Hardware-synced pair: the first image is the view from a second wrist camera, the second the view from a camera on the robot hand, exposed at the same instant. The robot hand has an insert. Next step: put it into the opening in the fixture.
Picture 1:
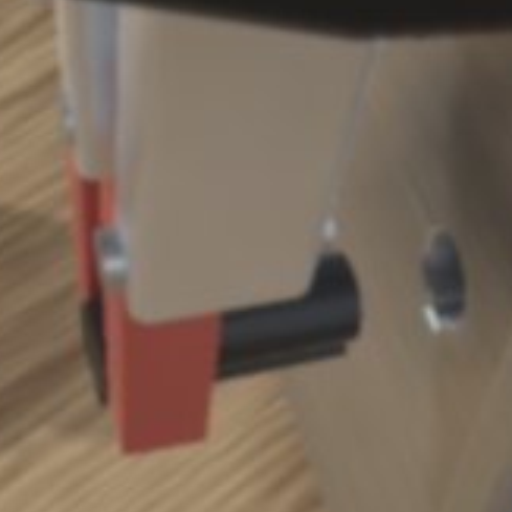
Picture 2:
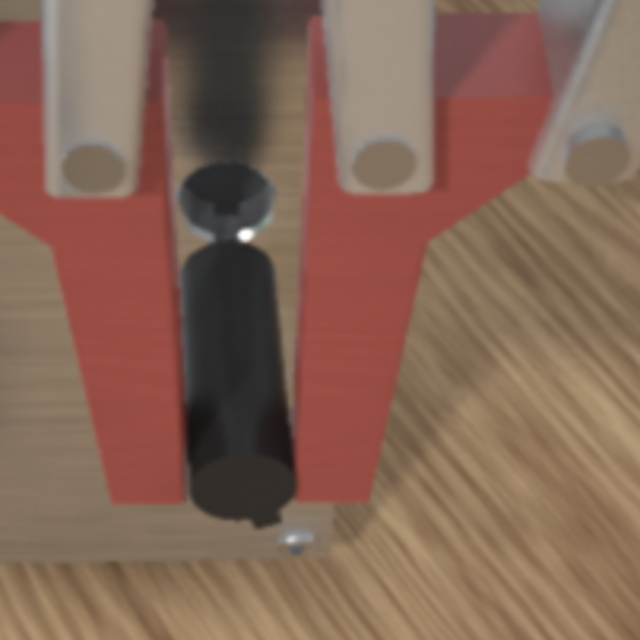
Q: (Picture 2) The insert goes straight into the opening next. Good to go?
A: No. Swing the insert's back end 2.2° left, pivoting on its tip. Twist it 22.5° clockwise, as seen from its back end. Then slide it straight in.
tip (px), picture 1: (343, 296)
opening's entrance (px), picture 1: (443, 278)
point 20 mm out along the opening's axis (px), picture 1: (275, 309)
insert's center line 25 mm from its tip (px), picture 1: (132, 339)
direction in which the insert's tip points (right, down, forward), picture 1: [0.97, -0.21, 0.13]
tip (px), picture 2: (227, 277)
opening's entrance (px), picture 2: (226, 202)
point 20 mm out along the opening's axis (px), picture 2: (228, 331)
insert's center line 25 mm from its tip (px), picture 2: (240, 452)
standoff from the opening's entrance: 12.0 mm
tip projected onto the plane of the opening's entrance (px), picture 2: (226, 202)
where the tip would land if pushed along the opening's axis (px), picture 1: (443, 278)
